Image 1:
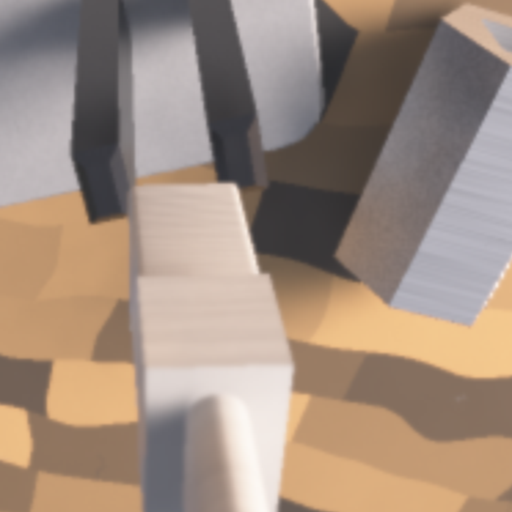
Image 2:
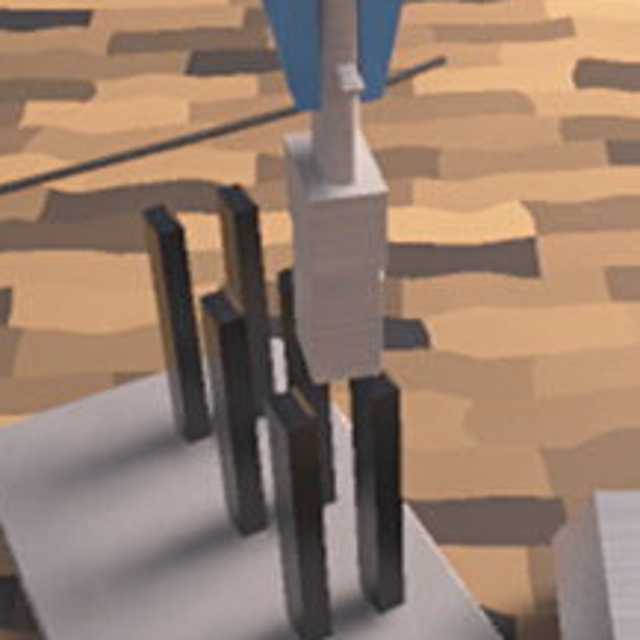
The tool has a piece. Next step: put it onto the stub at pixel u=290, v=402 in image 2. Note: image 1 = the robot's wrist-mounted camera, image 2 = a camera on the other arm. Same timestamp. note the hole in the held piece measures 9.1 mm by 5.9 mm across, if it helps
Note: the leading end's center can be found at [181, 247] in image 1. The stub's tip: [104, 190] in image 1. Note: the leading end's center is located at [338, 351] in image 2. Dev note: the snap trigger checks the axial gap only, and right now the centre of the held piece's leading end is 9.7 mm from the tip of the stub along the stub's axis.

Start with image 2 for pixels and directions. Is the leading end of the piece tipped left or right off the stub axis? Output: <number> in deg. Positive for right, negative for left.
-1.6
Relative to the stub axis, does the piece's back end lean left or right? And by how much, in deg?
Right, 1.6°
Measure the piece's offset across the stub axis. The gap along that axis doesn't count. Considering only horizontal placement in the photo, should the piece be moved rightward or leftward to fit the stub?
It should be moved leftward.
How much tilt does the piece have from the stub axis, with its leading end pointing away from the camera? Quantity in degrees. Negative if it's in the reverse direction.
-1.2
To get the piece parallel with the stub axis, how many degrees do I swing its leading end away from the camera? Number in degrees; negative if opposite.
1.2
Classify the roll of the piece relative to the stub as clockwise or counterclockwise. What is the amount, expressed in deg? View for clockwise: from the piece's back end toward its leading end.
Clockwise, 12.4°
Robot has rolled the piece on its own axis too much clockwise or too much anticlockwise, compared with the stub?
clockwise
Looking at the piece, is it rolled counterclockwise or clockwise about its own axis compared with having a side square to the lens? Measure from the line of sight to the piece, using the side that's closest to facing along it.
Counterclockwise
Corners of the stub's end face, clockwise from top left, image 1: [85, 168], [109, 162], [122, 213], [98, 218]
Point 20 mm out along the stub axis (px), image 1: [102, 291]
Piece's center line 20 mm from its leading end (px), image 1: [198, 360]
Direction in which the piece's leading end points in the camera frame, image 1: [-0.04, -0.67, 0.74]
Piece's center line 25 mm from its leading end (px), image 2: [335, 214]
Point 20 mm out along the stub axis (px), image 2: [281, 302]
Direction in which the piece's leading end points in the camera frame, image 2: [-0.05, 0.80, 0.59]
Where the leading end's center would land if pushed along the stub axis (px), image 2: [341, 398]
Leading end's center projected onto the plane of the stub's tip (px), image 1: [177, 201]
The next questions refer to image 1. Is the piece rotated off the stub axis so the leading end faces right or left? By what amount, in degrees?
Left, 1.8°
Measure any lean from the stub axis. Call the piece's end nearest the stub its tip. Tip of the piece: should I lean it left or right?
Right.
